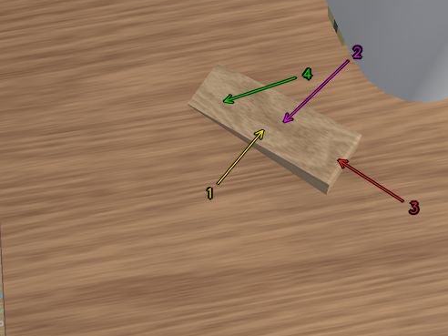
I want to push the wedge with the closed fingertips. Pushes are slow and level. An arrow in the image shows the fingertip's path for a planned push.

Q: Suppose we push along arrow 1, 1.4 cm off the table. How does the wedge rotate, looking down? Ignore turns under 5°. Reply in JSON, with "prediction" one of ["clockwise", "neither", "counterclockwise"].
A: {"prediction": "clockwise"}
